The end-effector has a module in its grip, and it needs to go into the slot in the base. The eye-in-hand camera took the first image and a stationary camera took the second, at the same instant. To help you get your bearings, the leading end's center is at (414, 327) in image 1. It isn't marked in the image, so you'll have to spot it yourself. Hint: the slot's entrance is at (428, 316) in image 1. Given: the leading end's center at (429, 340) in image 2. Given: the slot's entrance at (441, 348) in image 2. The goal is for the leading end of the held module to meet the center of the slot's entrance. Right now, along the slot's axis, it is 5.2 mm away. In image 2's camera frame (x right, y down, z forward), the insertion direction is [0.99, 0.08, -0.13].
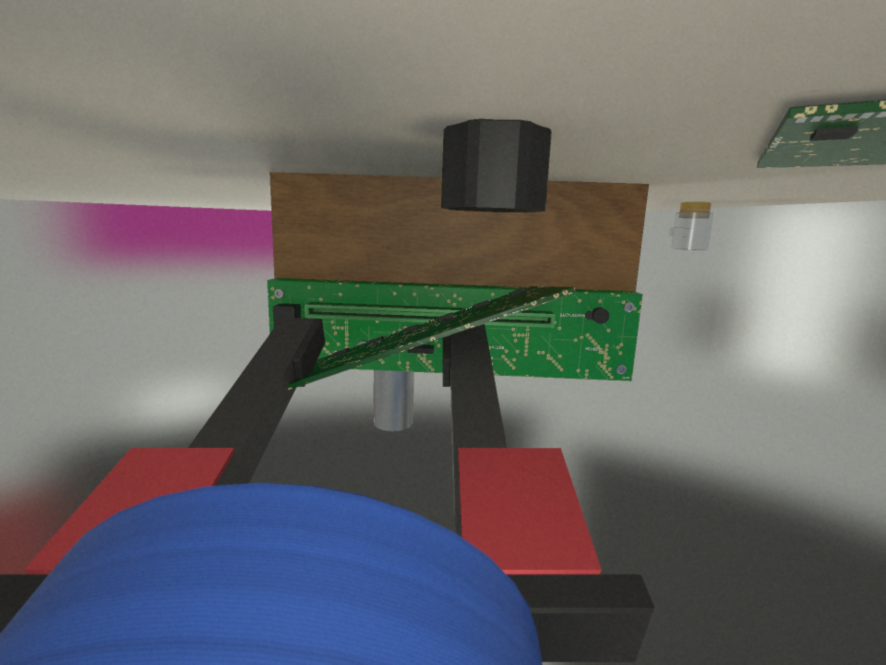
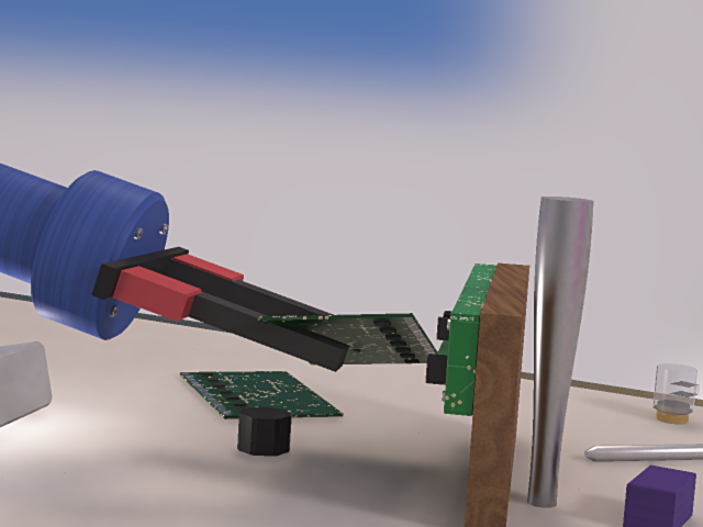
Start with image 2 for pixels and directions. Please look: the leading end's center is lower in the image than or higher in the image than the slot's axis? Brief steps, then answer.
Leading end at (429, 340), slot at (441, 348)
Gap along the axis ≈ 5.2 mm
Pushed straight in, it lands at (441, 341)
Its miss has a component of 7.4 px toward the top of the picture
Scale that way ≈ 2.37 px/mm
Offset = 7.4 / 2.37 = 3.1 mm
Final answer: higher
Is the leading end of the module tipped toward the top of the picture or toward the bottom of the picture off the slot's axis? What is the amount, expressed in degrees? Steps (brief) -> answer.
Leading end at (429, 340)
30 mm back along its center line: (358, 341)
If it were straight, that would be at (358, 333)
The difference has a component of 7.5 px toward the bottom of the picture
At about 2.36 px/mm, that's 7.5 / 2.36 = 3.2 mm
Its tail end leans asin(3.2 / 30) = 6° that way, so its leading end points toward the top of the picture
Final answer: up, 6°
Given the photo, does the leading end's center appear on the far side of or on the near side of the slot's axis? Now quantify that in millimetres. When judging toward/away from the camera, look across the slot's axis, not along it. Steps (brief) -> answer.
Leading end at (429, 340), slot at (441, 348)
Gap along the axis ≈ 5.2 mm
Pushed straight in, it lands at (441, 341)
Its miss has a component of 0.9 px to the near side
Scale that way ≈ 0.16 px/mm
Offset = 0.9 / 0.16 = 5.6 mm
Final answer: near side, 5.6 mm
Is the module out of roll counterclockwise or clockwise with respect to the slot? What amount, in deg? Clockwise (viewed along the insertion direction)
counterclockwise, 21°
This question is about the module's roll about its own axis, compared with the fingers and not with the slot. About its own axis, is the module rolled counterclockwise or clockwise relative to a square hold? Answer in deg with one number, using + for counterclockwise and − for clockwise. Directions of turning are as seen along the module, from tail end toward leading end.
19
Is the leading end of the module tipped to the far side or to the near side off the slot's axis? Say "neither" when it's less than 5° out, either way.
neither
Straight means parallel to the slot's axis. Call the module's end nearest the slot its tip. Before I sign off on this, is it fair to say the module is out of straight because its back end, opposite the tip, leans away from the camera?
Yes
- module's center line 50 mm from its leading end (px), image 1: (404, 343)
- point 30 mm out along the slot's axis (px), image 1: (423, 331)
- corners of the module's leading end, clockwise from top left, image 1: (304, 363), (524, 288), (526, 291), (306, 367)
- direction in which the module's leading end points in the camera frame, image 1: [0.00, -0.10, 0.99]
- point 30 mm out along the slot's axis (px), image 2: (371, 342)
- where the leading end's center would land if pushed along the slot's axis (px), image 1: (415, 325)
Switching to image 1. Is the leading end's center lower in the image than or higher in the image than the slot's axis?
lower
